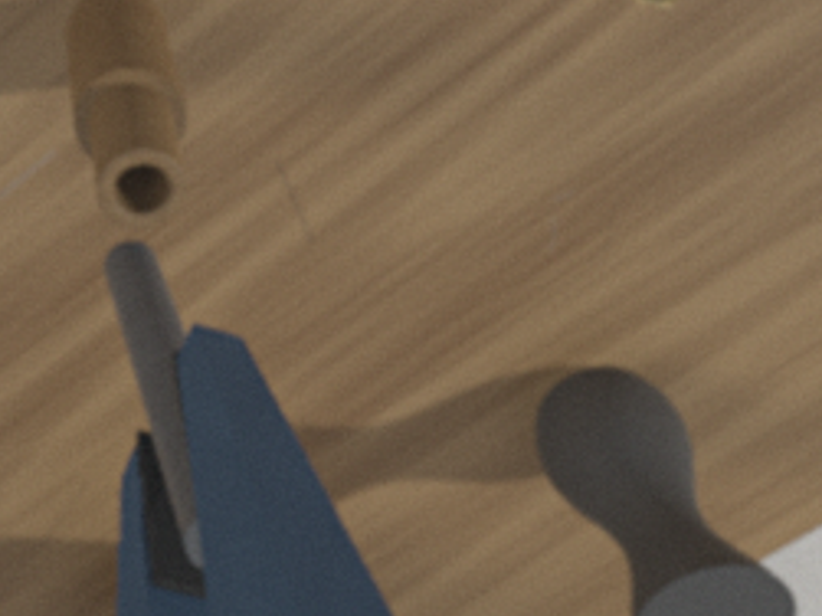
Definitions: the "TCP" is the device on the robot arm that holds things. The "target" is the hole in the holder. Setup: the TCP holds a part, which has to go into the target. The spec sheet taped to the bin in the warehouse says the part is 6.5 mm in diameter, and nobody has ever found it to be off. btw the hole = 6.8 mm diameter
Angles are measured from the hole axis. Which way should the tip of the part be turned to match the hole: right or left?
Right
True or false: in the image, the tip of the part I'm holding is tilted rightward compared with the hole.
False
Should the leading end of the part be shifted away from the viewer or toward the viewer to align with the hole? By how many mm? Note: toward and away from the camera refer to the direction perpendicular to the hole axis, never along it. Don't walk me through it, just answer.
5 mm toward
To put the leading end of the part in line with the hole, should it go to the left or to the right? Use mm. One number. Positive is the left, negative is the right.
-3
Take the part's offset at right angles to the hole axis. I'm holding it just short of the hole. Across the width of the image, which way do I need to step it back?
To the right.
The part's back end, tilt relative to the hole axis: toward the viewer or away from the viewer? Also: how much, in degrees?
7.4 degrees toward
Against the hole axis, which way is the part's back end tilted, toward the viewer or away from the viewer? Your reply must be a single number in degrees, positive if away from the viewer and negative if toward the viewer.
-7.4
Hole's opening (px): [142, 191]
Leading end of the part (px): [130, 265]
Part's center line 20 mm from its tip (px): [155, 339]
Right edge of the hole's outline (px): [170, 187]
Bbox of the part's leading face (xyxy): [103, 240, 158, 290]
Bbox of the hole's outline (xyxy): [114, 166, 170, 216]
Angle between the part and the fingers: 8.7 degrees
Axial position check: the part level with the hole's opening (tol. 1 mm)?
No
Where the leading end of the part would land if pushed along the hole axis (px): [125, 228]
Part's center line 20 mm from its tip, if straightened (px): [144, 363]
